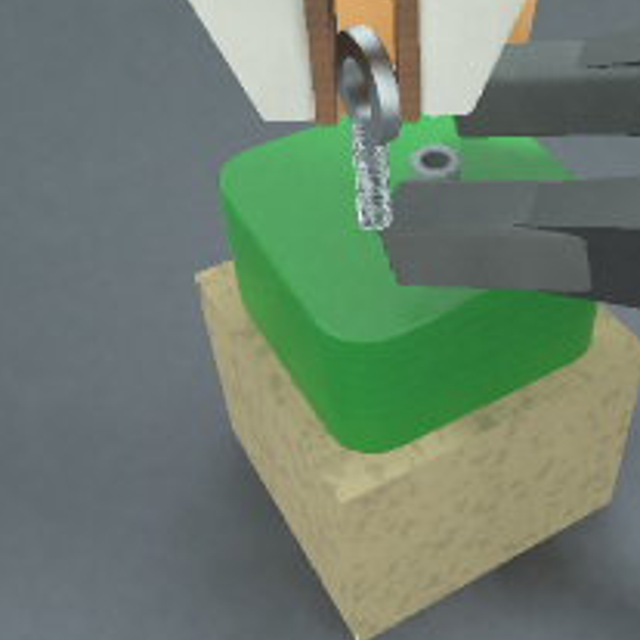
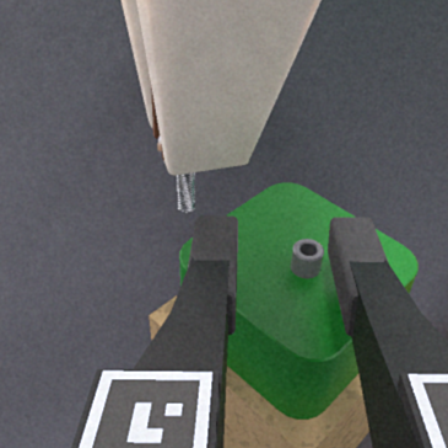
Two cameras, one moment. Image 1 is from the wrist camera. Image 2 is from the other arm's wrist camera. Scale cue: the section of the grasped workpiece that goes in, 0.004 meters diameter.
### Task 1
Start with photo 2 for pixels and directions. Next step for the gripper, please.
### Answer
Shift the grasped workpiece 30.0 mm to the right and 2.3 mm away from the viewer. Then guide it straight in.
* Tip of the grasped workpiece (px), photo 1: (374, 221)
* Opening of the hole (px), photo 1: (435, 158)
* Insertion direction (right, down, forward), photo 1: [-0.01, 0.68, 0.73]
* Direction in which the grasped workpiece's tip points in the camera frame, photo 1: [-0.01, 0.68, 0.74]
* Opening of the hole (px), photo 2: (308, 248)
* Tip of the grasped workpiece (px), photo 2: (186, 207)
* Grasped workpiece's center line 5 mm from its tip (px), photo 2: (186, 190)
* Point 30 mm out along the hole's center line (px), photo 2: (326, 150)
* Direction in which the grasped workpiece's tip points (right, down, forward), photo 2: [-0.05, 0.76, 0.65]
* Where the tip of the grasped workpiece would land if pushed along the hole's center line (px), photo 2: (187, 246)
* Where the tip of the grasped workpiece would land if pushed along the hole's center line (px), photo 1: (379, 296)
